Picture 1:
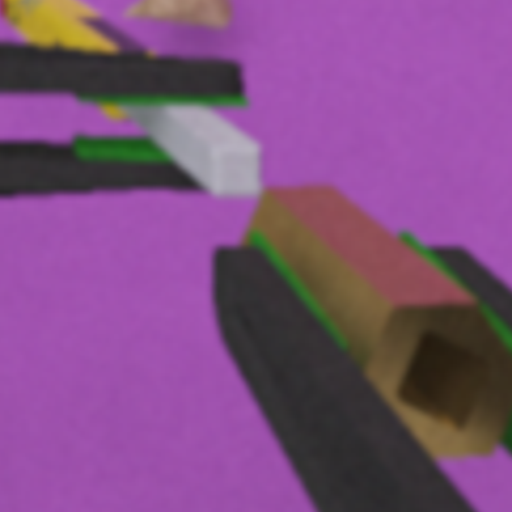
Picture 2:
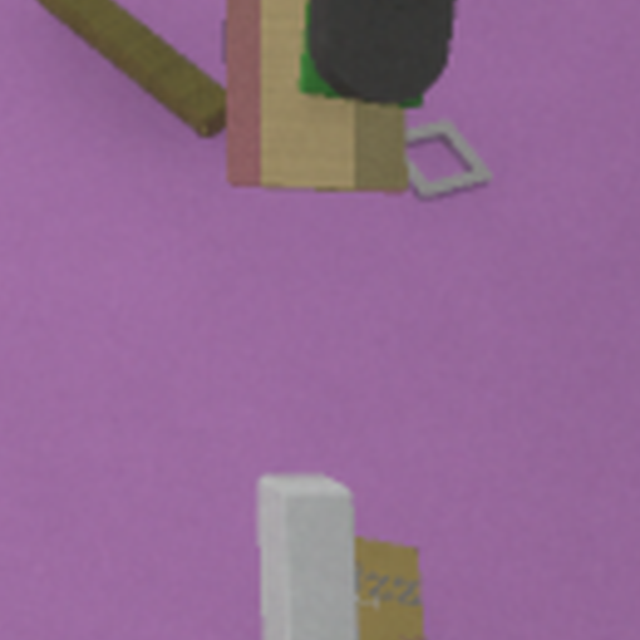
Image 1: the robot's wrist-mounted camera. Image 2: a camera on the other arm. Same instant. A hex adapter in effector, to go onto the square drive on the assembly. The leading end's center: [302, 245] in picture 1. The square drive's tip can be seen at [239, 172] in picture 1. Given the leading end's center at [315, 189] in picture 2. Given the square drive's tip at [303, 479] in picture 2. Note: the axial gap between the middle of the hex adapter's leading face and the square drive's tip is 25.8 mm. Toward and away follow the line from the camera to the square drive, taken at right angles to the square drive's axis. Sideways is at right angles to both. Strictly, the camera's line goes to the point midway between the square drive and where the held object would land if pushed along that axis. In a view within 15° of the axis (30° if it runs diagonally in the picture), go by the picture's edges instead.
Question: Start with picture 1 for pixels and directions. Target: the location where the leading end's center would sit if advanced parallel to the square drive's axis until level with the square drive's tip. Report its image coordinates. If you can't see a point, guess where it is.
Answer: [230, 185]
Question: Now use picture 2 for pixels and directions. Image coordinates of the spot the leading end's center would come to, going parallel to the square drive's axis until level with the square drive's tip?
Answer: [326, 482]
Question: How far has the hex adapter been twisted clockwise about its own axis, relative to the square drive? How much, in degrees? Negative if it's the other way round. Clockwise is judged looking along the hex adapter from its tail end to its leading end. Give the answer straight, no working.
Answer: 27
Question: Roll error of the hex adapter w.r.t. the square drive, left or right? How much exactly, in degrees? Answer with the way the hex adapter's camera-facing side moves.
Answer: Left, 27°
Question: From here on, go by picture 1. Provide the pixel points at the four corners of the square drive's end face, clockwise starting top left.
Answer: [217, 150], [258, 150], [260, 193], [219, 193]
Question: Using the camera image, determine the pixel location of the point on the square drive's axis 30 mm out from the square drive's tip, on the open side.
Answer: [325, 241]
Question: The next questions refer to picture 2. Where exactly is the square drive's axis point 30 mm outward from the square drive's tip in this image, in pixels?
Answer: [290, 142]
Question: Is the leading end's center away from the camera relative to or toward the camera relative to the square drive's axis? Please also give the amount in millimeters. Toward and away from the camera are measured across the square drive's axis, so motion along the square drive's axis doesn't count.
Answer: Toward, 0.5 mm
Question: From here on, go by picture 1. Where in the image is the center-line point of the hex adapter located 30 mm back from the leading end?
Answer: [417, 356]
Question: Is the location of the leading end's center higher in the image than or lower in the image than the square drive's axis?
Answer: Lower
